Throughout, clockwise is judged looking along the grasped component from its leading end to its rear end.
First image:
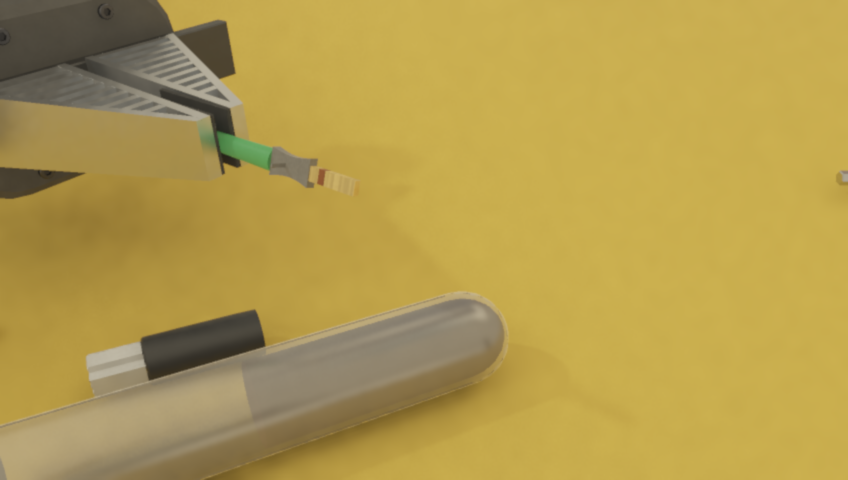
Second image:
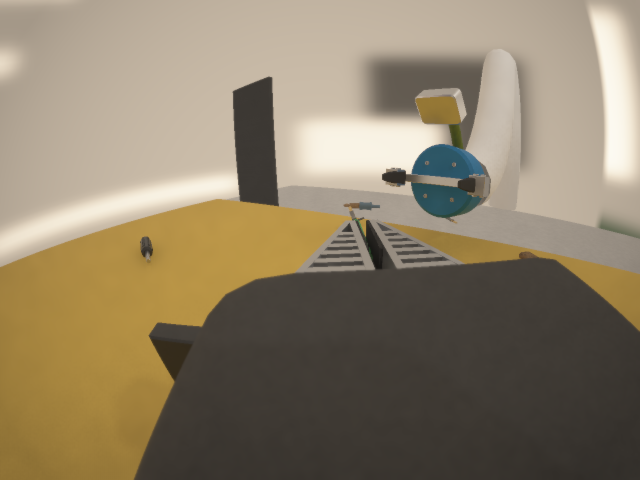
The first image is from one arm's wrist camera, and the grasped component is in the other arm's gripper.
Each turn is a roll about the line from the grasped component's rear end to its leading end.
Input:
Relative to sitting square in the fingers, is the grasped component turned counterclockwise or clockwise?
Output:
clockwise
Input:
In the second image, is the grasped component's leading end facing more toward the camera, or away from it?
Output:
away
